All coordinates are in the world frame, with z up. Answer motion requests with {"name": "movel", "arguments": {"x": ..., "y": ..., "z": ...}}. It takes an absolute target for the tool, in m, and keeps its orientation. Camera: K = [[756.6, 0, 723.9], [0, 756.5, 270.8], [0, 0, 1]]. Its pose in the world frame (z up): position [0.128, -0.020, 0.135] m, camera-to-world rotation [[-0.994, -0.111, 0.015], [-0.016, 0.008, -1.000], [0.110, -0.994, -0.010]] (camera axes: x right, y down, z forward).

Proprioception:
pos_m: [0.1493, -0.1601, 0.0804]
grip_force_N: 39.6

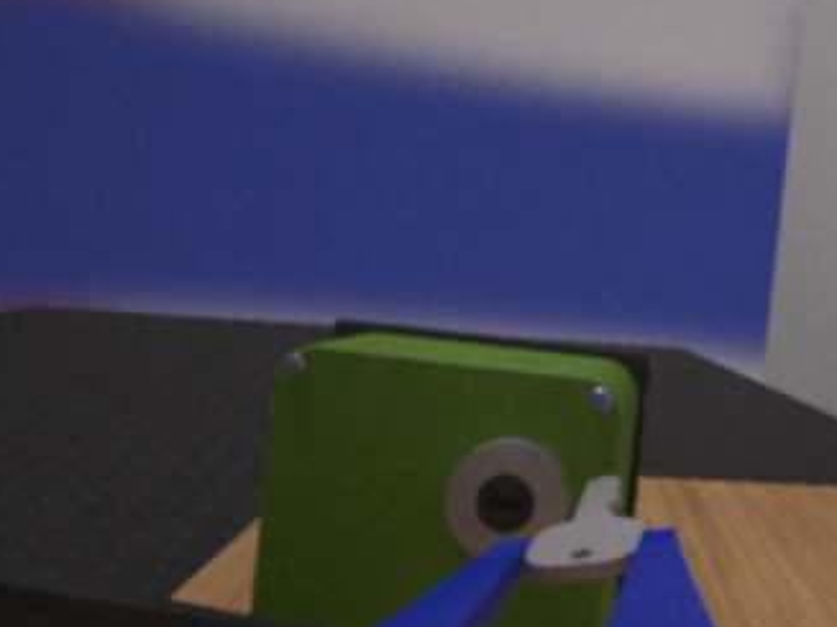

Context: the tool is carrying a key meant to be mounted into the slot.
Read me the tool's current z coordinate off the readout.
0.0804 m
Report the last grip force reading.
39.6 N
